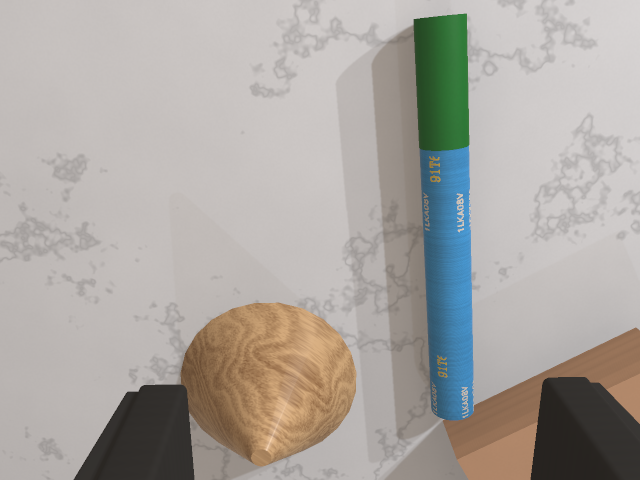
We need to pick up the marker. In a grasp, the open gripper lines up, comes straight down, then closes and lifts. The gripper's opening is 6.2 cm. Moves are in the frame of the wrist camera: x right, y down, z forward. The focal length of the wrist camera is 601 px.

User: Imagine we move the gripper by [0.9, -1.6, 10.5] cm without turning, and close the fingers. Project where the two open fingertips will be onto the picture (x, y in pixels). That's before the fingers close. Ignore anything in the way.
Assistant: [279, 299] and [453, 296]

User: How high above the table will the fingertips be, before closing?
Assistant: 0.8 cm

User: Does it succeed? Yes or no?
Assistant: No

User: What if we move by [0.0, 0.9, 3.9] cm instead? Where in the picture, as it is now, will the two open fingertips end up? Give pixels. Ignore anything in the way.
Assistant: [225, 428] and [478, 423]

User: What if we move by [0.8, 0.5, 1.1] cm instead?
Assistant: [246, 450] and [556, 444]

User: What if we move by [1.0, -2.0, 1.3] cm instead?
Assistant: [256, 323] and [562, 318]

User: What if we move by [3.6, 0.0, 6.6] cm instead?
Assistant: [365, 366] and [578, 363]

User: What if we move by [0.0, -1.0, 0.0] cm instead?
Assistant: [192, 388] and [534, 382]

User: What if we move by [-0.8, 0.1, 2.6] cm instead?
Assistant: [180, 407] and [457, 402]

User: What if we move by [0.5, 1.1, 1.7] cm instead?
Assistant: [234, 470] and [530, 464]
